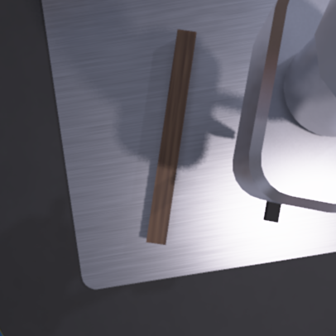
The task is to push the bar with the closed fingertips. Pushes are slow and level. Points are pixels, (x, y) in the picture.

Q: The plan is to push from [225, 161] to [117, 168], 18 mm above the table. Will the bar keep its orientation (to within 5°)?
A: No.
